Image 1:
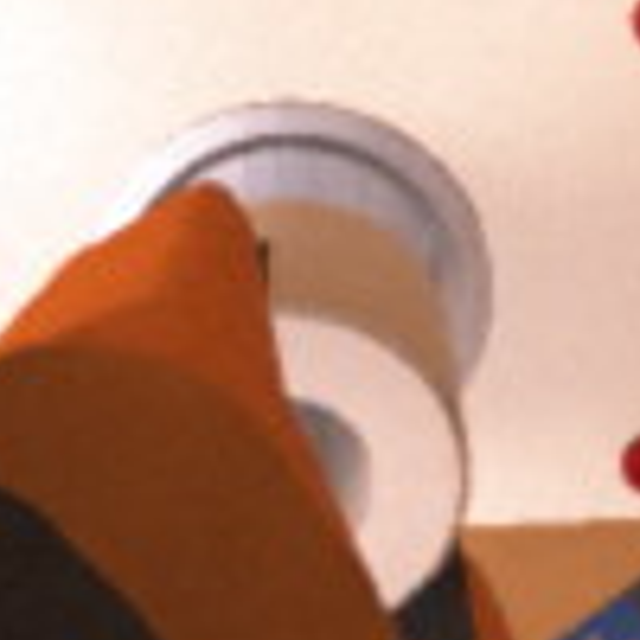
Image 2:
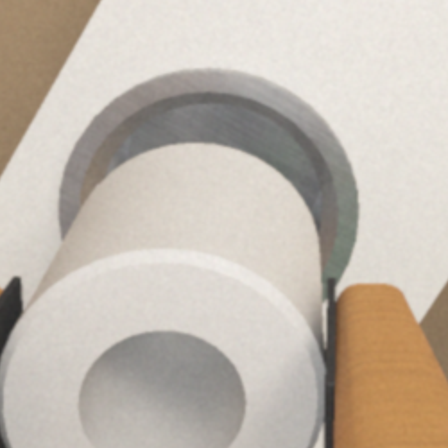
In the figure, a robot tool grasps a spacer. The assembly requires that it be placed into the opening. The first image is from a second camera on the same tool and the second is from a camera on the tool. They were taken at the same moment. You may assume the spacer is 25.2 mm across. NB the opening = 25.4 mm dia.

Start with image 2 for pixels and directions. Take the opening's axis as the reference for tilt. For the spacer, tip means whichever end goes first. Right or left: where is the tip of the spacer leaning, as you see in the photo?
left
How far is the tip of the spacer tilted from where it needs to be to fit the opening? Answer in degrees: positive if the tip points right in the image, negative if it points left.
-2°
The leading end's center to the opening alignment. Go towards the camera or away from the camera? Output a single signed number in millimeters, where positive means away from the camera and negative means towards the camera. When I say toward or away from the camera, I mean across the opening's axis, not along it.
0.0
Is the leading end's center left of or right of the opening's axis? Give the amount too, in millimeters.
right, 0.1 mm
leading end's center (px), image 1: (289, 352)
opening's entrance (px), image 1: (289, 301)
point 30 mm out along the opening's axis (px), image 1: (289, 458)
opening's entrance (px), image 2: (210, 215)
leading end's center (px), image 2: (196, 260)
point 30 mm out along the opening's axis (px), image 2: (162, 360)
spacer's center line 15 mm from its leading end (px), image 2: (178, 337)
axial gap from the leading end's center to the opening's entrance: 11.3 mm
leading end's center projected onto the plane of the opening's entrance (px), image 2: (210, 216)
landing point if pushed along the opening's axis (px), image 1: (289, 300)
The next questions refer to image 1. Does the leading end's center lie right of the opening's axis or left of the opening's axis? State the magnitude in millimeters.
0.0 mm
